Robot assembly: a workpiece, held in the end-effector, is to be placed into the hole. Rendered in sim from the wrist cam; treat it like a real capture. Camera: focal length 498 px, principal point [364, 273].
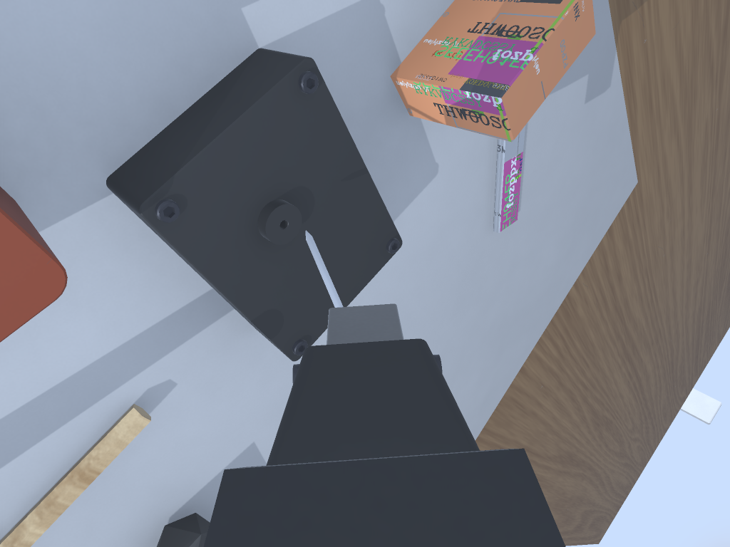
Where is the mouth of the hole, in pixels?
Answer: [284, 224]
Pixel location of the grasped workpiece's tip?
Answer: [306, 230]
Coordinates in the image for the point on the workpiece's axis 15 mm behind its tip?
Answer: [321, 267]
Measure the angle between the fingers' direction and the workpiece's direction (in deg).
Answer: 31°
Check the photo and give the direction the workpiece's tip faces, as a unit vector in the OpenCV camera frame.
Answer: [-0.37, -0.73, 0.57]
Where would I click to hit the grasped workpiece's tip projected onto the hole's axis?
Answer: [299, 233]
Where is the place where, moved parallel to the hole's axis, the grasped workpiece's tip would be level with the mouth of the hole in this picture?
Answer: [290, 222]
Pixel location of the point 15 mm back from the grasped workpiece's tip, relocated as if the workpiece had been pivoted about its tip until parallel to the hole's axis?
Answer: [337, 249]
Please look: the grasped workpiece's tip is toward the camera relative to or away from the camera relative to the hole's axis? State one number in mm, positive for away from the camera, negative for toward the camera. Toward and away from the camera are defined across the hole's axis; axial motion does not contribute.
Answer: 1.6
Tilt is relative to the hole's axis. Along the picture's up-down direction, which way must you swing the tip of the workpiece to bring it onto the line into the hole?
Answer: Downward
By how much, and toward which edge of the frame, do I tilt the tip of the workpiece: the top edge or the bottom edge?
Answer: 27° toward the bottom edge
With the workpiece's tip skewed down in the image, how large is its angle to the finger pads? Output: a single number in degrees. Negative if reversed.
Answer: -25
